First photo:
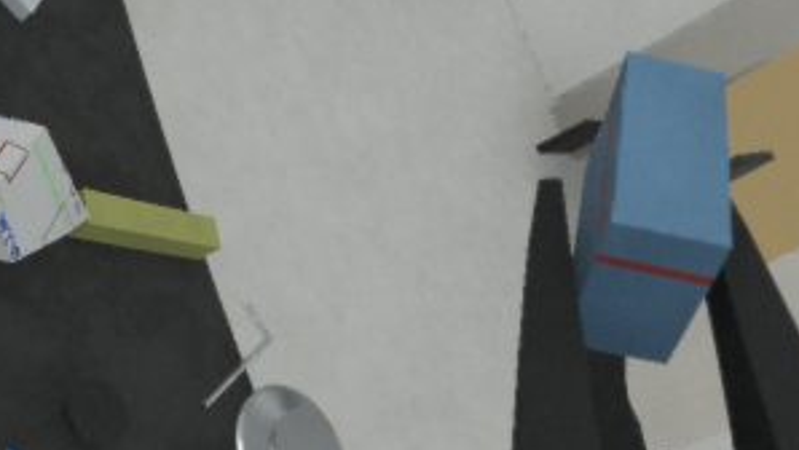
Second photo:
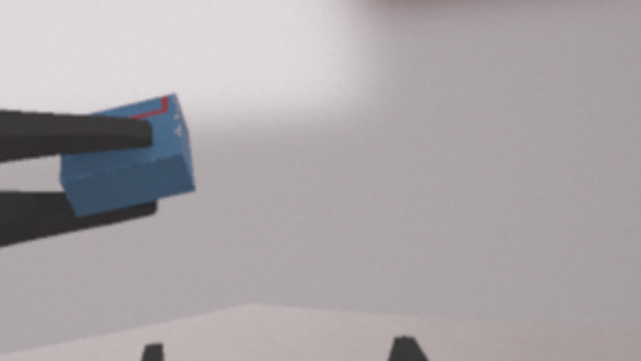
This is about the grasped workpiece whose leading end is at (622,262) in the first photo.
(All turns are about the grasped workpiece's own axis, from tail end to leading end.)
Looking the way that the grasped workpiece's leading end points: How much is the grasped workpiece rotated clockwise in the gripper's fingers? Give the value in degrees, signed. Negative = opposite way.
12
